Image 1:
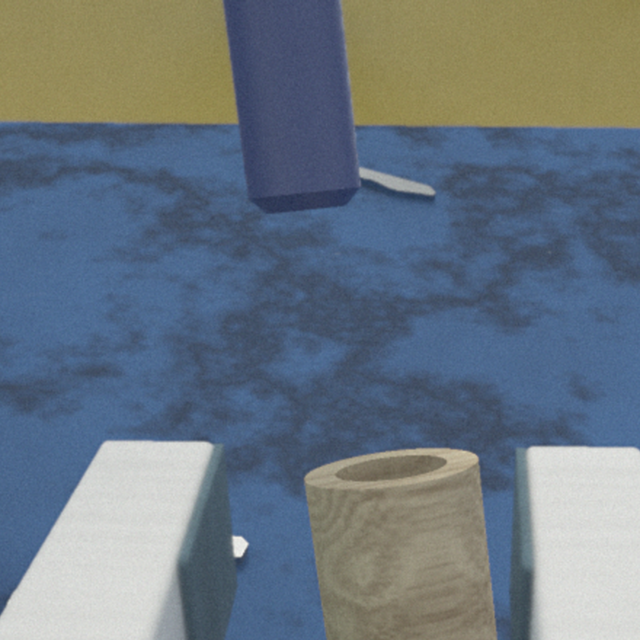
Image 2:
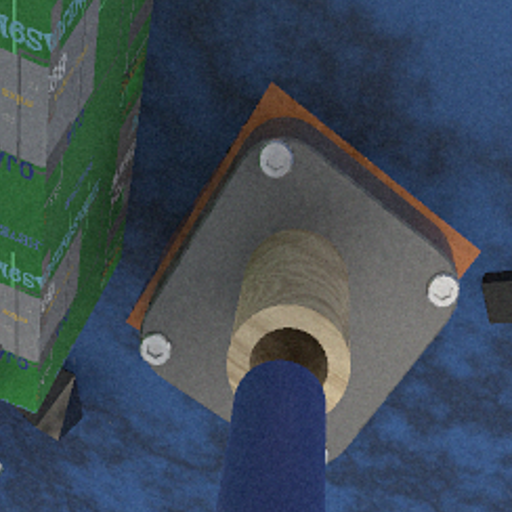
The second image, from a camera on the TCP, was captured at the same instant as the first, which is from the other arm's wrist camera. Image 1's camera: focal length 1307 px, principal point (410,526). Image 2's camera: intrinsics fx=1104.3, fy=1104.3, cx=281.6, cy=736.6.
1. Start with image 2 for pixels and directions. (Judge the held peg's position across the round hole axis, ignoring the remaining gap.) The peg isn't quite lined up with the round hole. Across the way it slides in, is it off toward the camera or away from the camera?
toward

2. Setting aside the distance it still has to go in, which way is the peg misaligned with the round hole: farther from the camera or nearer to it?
Nearer

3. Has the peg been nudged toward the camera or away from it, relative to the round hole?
Toward it

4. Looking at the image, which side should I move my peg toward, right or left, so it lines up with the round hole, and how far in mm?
Right, 0.8 mm

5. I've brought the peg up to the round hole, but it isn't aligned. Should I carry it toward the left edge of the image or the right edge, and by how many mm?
The right edge, 0.8 mm

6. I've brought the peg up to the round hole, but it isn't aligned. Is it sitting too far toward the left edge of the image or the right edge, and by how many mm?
The left edge, 0.8 mm
